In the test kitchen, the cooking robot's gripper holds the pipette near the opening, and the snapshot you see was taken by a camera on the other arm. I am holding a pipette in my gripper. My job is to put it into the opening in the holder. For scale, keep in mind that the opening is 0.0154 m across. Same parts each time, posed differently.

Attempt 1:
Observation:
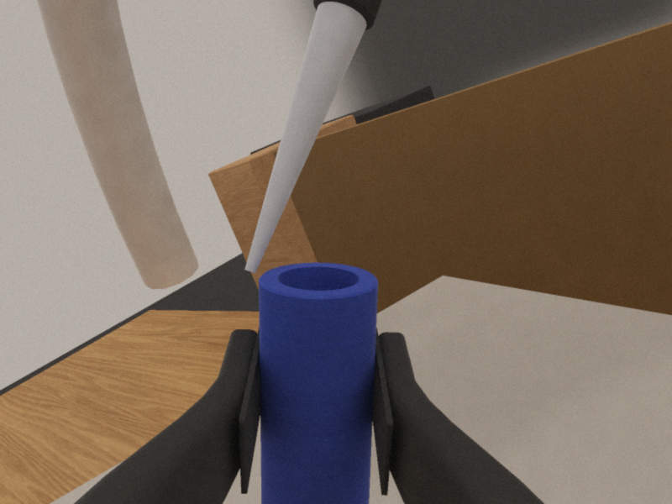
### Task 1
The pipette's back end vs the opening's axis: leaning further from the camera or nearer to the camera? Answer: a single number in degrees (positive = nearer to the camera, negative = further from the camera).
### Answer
-18

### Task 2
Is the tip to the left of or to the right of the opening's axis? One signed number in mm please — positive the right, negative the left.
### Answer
-12.9
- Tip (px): (250, 271)
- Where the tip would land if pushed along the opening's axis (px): (250, 274)

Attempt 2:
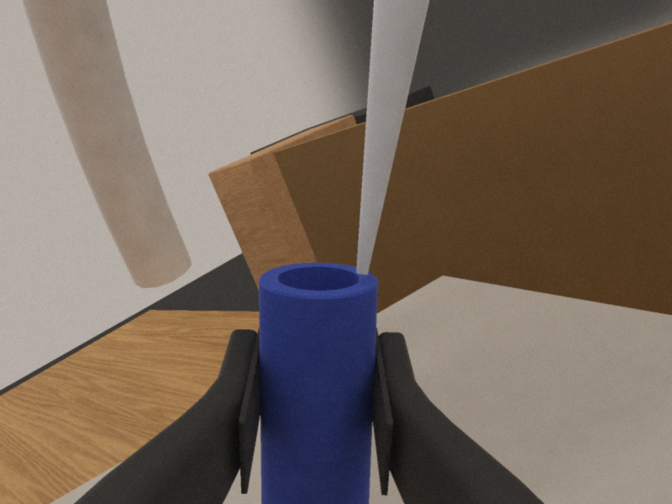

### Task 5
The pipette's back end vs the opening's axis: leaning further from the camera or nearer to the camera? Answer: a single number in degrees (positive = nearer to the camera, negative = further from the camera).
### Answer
-8

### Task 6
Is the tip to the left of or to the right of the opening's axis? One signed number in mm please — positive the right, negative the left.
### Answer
8.0
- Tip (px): (361, 273)
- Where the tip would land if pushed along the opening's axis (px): (361, 283)

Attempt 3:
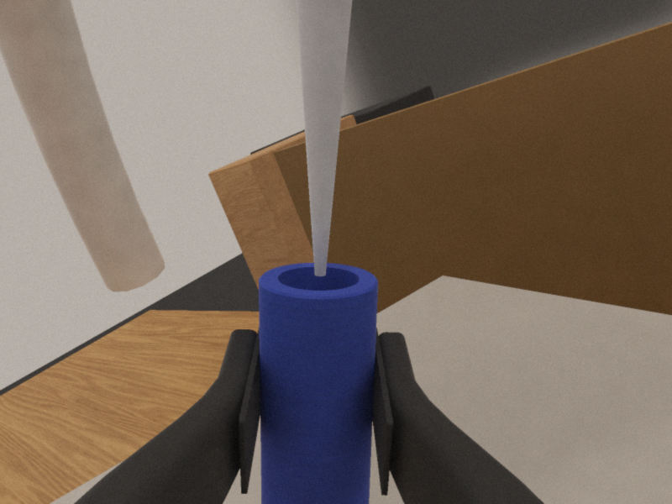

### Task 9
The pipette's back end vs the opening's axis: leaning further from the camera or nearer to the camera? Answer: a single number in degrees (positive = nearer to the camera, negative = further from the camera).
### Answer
0

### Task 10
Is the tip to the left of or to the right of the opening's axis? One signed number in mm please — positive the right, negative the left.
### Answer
0.3
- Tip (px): (320, 274)
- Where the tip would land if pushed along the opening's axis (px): (320, 275)

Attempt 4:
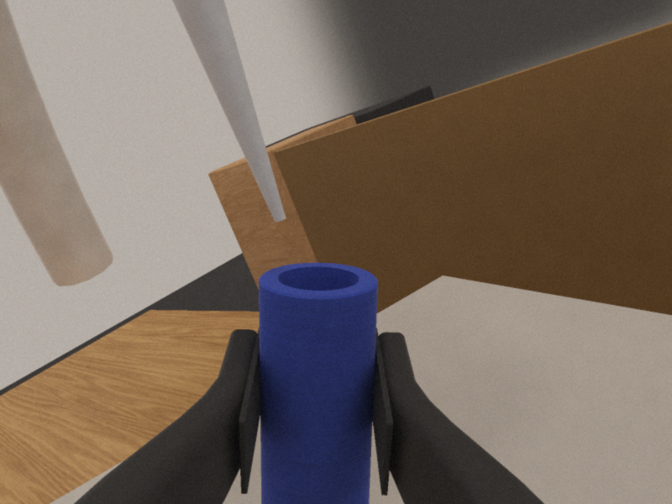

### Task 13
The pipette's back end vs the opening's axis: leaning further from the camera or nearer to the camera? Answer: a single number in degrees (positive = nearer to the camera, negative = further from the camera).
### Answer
-2

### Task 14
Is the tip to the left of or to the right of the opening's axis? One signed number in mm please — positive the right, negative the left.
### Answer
-7.1
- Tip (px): (280, 220)
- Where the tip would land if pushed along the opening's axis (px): (280, 279)
